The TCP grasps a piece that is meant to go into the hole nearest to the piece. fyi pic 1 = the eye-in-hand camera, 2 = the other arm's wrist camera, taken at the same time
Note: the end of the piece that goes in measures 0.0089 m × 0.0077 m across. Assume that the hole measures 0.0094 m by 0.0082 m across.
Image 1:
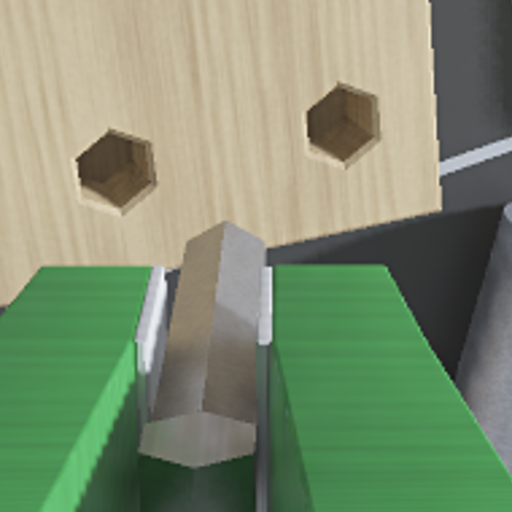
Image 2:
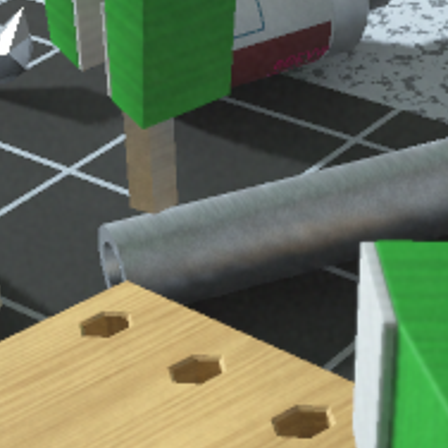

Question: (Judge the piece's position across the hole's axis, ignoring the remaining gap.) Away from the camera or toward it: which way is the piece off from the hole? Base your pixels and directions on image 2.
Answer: away
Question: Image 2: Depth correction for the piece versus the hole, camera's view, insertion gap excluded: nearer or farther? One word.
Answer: nearer
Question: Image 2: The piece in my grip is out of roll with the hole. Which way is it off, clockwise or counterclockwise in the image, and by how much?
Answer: Clockwise, by 7°.
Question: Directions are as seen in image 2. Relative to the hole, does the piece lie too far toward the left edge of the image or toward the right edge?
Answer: It lies too far toward the left edge.
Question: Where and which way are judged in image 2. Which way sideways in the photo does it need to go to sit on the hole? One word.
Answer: right
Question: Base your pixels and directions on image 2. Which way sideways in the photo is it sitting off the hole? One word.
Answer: left
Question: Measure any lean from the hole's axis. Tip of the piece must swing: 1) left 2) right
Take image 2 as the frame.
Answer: 2
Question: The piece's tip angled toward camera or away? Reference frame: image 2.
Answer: away
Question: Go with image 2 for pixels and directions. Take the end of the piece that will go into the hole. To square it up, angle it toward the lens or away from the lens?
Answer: Toward the lens
